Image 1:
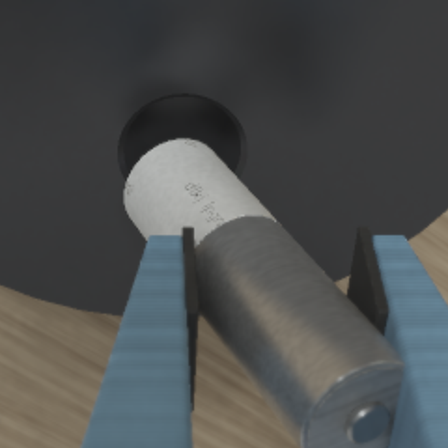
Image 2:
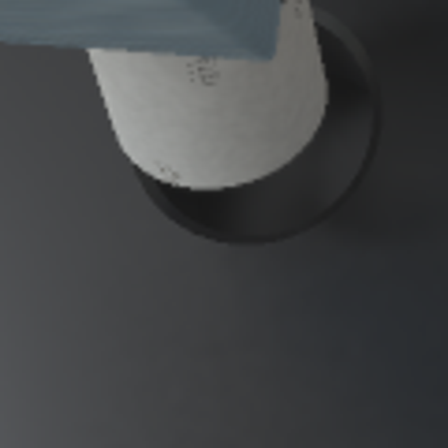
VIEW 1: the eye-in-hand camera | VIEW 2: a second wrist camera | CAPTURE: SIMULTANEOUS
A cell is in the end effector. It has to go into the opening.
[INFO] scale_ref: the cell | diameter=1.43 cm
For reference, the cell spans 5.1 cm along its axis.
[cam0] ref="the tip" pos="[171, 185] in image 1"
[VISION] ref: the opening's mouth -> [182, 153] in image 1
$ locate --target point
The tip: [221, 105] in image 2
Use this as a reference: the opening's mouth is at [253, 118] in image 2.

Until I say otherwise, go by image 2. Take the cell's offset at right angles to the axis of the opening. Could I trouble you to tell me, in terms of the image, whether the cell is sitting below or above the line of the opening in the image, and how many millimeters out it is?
Below, 1.7 mm
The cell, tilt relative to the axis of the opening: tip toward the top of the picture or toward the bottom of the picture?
down
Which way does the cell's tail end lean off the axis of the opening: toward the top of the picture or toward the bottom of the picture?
up
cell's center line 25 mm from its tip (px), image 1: [254, 286]
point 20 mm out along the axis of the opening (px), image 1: [187, 229]
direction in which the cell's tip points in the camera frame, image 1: [-0.37, -0.57, 0.73]
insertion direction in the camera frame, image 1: [0.00, -0.61, 0.79]
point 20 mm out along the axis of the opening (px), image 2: [181, 28]
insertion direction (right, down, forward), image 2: [0.11, 0.26, 0.96]
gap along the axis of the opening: 8.9 mm
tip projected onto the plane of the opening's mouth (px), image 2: [251, 141]
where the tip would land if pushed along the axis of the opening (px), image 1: [170, 153]
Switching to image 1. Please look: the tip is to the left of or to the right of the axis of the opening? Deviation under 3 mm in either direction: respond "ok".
ok
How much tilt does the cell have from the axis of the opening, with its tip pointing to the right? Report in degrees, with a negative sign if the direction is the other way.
-22
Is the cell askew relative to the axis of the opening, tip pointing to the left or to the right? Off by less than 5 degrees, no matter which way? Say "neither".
left
